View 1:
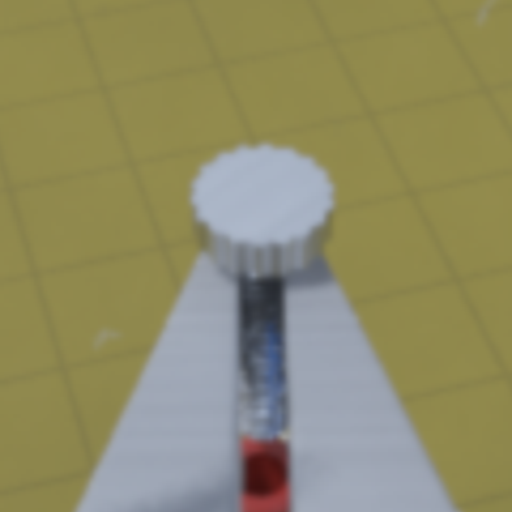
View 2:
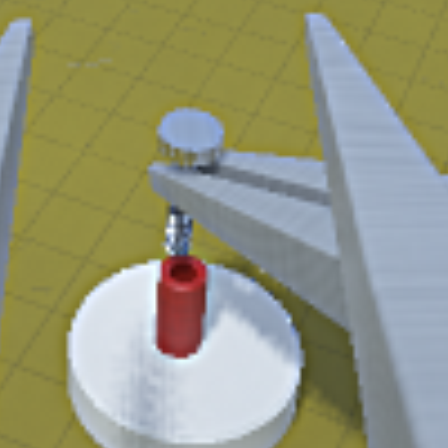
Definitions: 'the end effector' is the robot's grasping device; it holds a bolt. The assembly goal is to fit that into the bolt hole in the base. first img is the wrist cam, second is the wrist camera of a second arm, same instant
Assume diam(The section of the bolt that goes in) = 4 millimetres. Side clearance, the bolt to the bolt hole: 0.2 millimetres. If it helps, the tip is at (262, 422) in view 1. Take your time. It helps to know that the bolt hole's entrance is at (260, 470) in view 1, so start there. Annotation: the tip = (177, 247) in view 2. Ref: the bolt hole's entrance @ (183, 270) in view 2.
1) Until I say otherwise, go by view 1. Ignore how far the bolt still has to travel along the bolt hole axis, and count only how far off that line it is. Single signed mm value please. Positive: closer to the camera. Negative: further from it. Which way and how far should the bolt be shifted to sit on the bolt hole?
2
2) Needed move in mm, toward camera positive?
2 mm
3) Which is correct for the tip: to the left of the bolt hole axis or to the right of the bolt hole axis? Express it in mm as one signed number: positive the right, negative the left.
0
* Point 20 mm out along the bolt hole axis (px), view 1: (254, 278)
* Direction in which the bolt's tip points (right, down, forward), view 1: [0.03, 0.77, 0.64]
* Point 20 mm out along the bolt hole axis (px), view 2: (191, 171)
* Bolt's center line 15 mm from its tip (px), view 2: (186, 173)
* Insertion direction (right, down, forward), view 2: [-0.03, 0.86, 0.50]
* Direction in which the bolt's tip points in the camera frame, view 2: [-0.06, 0.86, 0.50]
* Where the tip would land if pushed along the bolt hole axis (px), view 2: (175, 263)
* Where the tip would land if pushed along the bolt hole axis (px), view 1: (263, 452)
